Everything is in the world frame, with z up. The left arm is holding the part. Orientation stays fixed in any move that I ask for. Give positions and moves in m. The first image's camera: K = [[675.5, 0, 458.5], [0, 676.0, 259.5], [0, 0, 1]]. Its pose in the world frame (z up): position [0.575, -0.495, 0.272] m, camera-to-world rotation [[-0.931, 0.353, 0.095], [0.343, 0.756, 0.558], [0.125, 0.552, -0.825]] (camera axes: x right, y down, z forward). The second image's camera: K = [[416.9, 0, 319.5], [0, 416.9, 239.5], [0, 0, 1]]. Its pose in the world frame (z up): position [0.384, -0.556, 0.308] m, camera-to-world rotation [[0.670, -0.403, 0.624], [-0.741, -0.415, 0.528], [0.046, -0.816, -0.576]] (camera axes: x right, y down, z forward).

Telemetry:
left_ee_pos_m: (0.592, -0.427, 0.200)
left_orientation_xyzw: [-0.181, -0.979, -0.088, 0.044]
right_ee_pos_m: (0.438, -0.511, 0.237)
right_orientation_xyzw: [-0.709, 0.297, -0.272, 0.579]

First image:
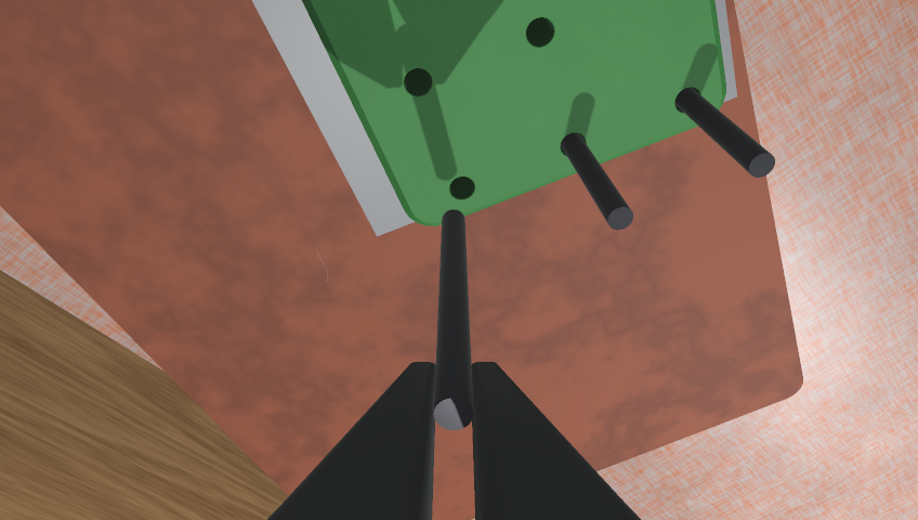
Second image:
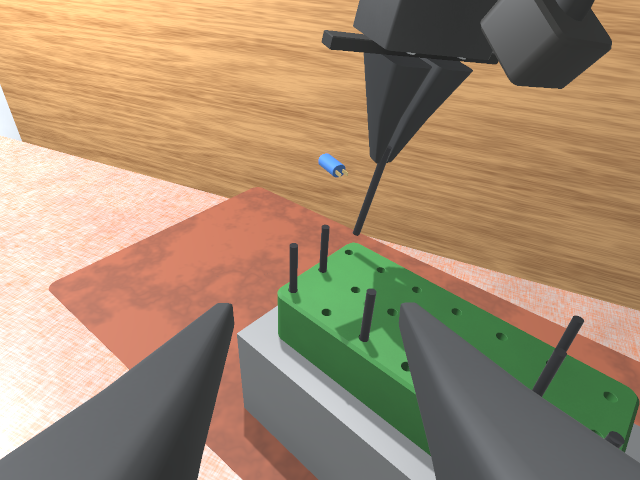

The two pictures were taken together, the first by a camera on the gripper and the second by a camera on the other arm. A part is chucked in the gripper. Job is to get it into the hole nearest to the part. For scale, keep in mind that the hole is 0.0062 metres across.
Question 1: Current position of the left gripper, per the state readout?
(0.592, -0.427, 0.200)
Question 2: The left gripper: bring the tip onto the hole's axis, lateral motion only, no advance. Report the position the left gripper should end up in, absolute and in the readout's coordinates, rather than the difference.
(0.588, -0.425, 0.200)
